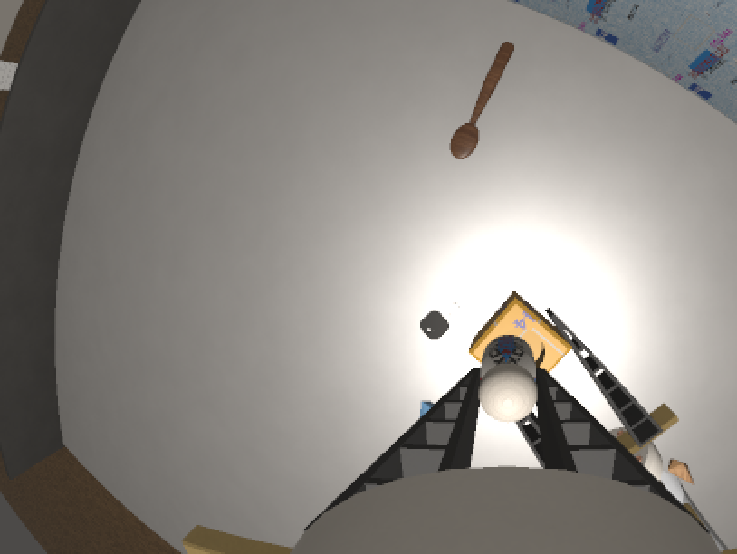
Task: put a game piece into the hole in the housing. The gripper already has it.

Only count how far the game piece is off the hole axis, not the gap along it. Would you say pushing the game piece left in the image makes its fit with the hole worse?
Yes
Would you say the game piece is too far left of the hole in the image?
Yes
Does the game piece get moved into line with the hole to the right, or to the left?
right
